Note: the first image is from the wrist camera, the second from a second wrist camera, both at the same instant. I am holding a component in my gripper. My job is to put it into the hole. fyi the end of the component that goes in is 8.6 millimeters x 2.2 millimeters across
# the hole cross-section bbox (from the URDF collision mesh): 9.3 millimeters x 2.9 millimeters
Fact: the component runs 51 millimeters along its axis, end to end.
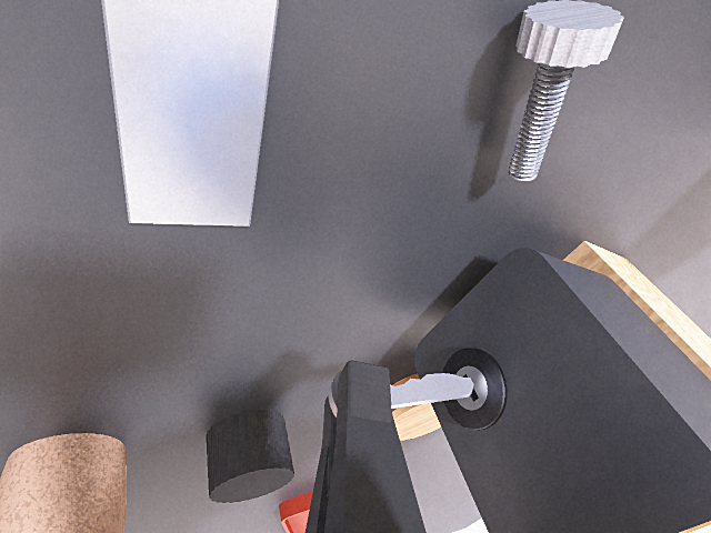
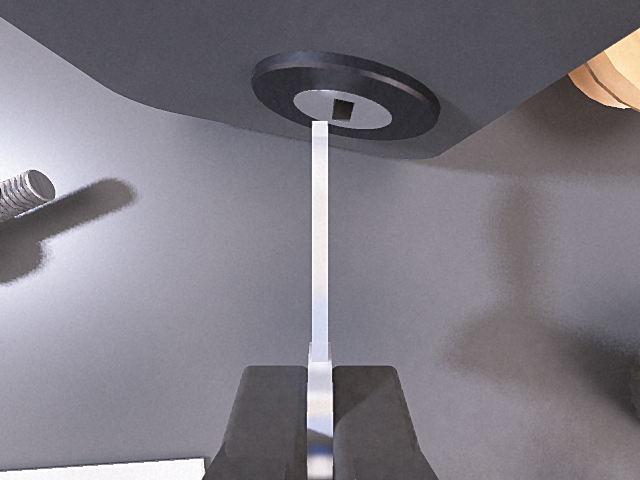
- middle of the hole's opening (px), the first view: (469, 387)
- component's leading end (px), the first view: (470, 382)
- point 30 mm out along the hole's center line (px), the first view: (404, 386)
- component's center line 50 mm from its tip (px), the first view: (334, 400)
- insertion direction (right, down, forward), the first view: [0.81, 0.18, 0.55]
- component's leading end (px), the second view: (320, 123)
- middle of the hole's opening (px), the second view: (342, 111)
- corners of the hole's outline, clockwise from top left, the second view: (334, 98), (355, 102), (349, 123), (331, 119)
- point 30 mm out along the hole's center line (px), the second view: (301, 310)
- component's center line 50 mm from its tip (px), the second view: (320, 460)
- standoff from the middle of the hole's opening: 2 mm
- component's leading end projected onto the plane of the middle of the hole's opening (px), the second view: (323, 108)
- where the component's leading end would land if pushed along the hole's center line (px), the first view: (474, 382)
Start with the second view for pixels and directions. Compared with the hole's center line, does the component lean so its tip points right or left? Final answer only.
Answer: left
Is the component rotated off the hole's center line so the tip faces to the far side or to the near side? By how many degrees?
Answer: far side, 1°
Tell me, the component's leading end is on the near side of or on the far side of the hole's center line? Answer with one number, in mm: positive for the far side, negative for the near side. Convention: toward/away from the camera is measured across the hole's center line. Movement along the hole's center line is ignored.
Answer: 0
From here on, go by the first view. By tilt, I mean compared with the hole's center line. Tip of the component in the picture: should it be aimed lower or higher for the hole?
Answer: lower
